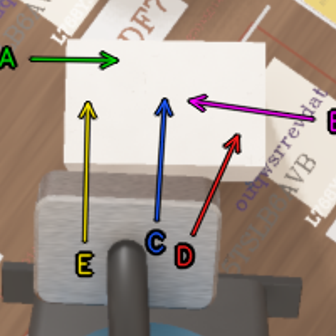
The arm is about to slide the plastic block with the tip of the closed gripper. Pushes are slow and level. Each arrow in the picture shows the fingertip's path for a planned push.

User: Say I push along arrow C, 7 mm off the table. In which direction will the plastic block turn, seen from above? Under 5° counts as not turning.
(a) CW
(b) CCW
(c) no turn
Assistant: c
